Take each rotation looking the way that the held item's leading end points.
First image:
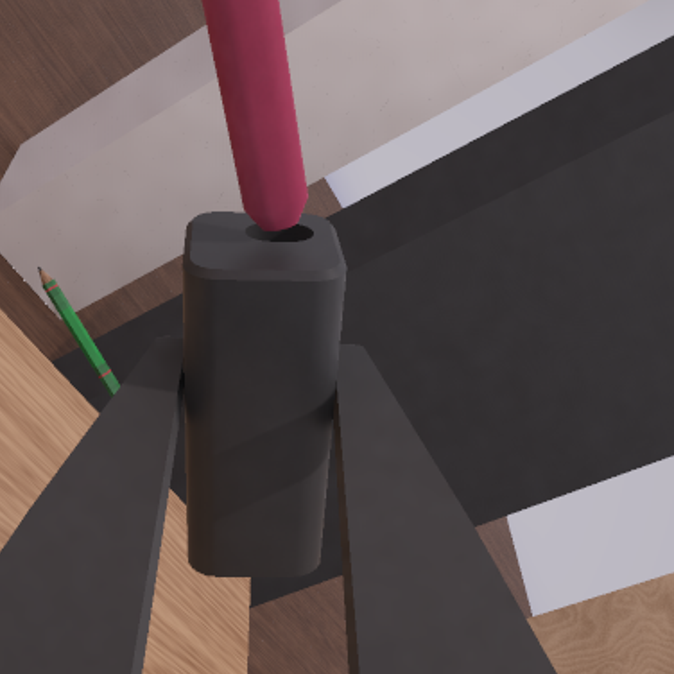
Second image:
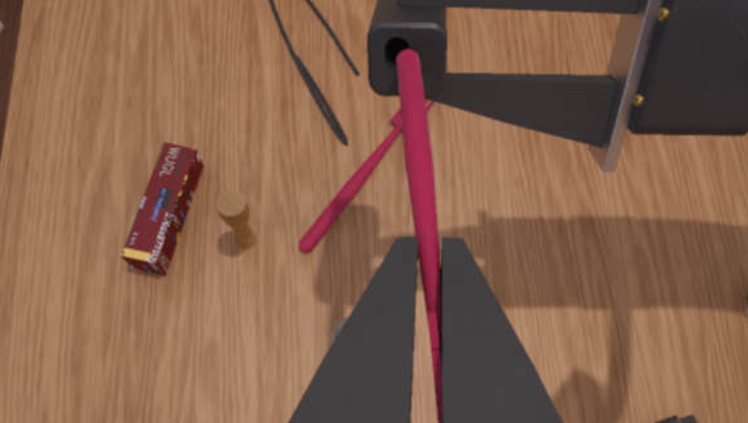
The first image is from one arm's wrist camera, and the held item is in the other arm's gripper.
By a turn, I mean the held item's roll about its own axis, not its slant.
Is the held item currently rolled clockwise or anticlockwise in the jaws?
anticlockwise
